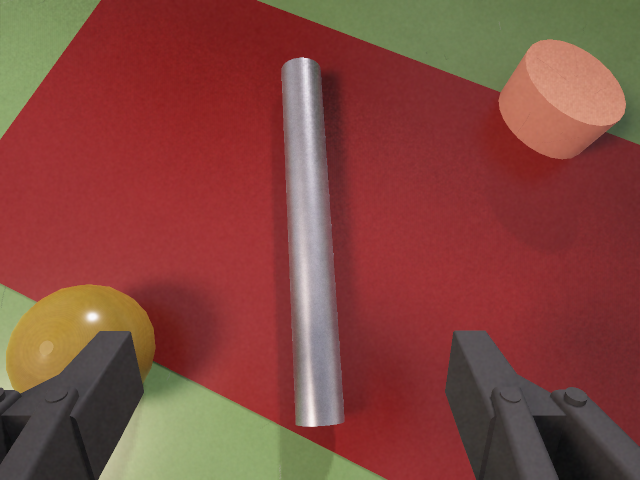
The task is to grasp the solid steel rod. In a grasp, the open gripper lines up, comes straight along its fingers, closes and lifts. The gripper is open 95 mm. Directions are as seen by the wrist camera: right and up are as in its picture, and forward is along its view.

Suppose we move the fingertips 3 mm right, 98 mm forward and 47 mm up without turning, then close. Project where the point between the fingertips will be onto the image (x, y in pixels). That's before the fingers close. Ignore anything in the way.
(309, 221)

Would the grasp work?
Yes

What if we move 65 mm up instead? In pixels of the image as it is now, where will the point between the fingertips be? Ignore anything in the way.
(292, 151)

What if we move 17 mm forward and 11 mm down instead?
(295, 382)

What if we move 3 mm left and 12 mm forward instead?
(285, 352)

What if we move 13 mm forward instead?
(295, 352)
